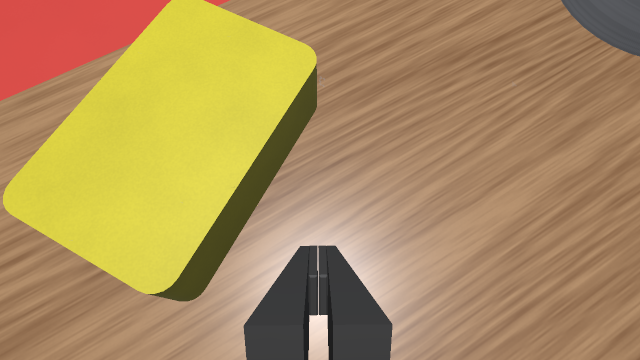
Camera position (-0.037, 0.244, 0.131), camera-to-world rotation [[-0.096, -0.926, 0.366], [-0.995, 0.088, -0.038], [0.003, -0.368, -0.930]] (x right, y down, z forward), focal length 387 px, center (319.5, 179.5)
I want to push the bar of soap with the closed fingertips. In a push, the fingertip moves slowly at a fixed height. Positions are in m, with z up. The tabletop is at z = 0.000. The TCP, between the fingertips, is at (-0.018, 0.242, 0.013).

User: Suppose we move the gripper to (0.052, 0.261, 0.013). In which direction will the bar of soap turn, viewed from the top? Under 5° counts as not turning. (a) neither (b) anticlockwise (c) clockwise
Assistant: b

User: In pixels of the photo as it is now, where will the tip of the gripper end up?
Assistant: (249, 77)

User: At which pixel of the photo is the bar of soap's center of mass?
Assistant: (185, 141)
